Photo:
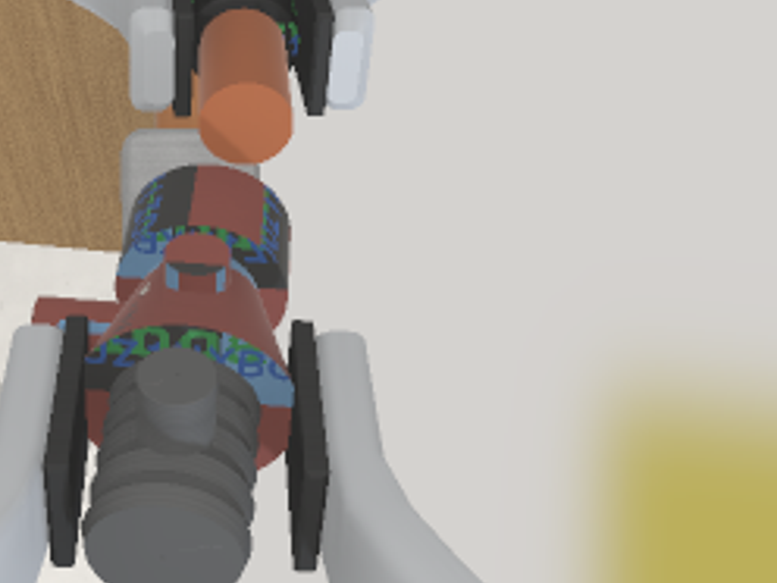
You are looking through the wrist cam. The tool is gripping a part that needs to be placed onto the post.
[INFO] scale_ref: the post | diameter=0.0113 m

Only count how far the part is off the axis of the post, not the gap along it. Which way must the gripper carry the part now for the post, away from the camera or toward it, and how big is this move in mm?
Toward the camera, 14.4 mm.
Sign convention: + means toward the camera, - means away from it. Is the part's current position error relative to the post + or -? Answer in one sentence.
The error is -.
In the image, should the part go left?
No
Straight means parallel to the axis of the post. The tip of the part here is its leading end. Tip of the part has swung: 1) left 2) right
2
